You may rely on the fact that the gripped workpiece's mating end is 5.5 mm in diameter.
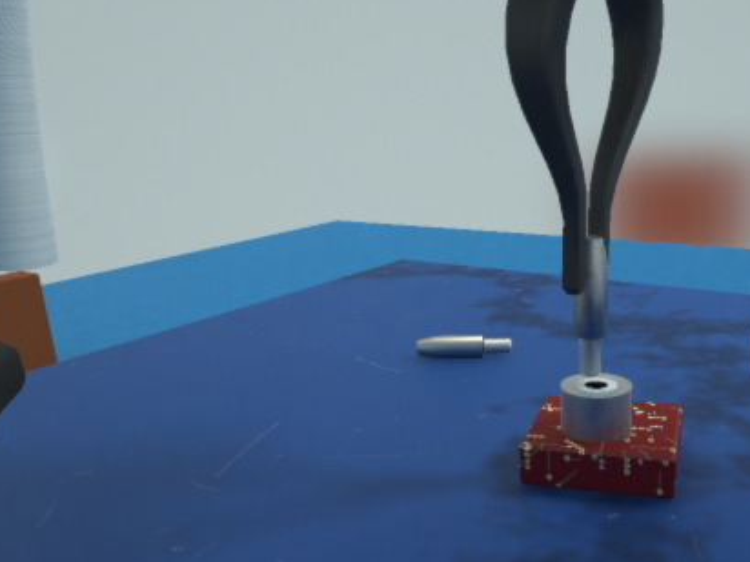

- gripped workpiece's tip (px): [590, 374]
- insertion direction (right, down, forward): [0.05, 0.95, 0.31]
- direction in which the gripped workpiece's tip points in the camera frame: [0.05, 0.95, 0.31]
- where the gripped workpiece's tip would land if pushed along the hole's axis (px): [590, 383]
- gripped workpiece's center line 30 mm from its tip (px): [590, 261]
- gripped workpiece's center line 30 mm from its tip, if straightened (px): [590, 261]
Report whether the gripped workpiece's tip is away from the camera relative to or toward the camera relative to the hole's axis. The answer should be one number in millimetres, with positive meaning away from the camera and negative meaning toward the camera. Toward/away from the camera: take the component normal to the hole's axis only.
1.1
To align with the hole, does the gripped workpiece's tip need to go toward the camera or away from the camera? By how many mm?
toward, 1.1 mm
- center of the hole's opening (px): [596, 385]
